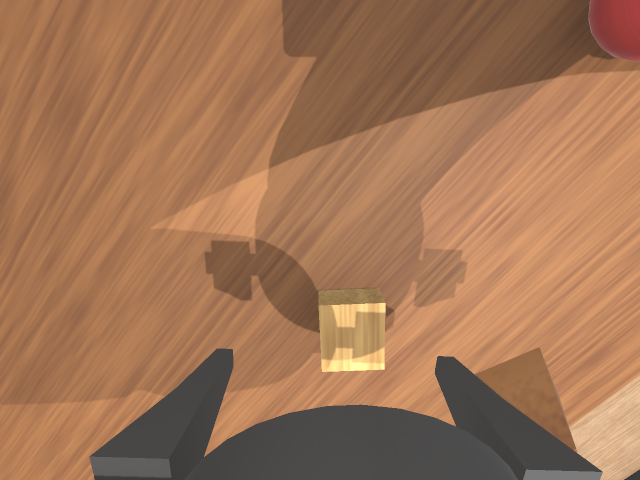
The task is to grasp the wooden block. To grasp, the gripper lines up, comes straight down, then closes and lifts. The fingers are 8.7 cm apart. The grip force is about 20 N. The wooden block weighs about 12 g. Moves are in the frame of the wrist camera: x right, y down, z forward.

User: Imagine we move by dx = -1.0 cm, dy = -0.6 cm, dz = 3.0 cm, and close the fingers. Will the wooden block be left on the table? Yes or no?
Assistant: No

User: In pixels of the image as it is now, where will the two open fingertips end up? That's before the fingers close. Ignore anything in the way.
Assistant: (231, 323) and (395, 329)

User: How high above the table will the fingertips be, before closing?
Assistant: 0.8 cm

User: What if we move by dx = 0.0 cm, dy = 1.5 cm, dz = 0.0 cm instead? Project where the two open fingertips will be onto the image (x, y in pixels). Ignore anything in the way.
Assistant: (233, 392) and (435, 399)

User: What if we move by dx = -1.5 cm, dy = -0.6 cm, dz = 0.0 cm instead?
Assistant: (198, 342) and (401, 349)

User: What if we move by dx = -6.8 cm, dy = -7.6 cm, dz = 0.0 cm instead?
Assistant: (74, 179) and (278, 187)
